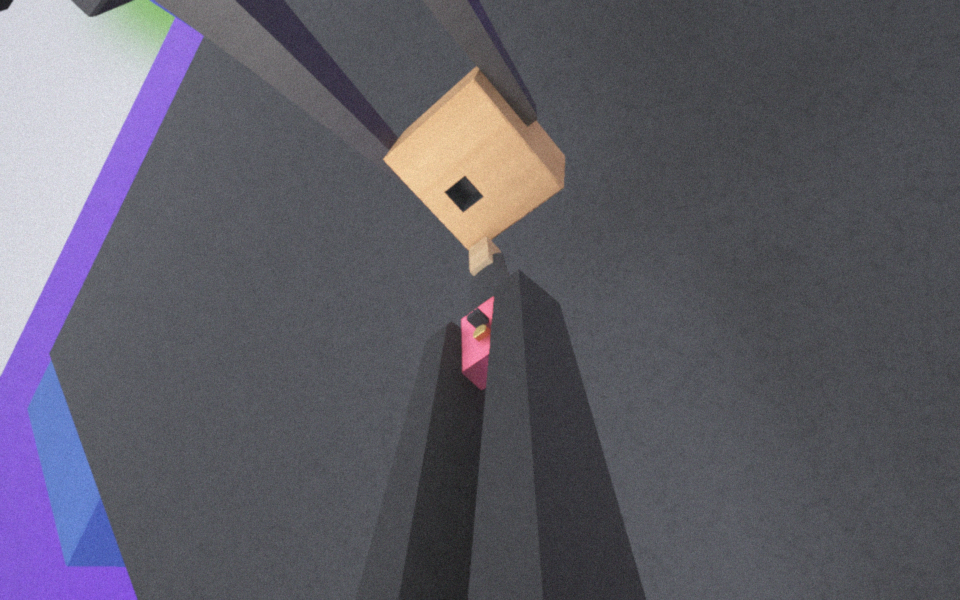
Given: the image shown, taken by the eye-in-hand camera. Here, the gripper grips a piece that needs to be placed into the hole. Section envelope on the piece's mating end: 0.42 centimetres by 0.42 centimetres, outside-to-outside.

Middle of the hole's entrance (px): (463,194)
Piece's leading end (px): (485,249)
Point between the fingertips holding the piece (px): (491,316)
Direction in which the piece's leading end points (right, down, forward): [-0.04, -0.54, 0.84]
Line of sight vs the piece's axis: 28.3 degrees
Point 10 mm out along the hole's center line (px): (454,218)
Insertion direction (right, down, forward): [0.13, -0.55, 0.83]
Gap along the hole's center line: 1.3 mm
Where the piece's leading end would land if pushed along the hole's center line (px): (485,246)
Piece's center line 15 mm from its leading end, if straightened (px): (473,293)
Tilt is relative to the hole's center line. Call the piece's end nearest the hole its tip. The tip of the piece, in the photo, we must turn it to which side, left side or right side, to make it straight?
right
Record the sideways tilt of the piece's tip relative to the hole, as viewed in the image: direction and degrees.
Left, 9.2°
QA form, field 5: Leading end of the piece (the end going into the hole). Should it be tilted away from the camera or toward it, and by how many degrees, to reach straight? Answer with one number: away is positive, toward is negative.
-3.2°
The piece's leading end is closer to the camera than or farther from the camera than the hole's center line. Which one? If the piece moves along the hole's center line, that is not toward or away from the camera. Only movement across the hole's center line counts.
Farther
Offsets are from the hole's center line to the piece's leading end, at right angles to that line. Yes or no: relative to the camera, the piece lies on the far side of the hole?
Yes
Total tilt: 9.8 degrees
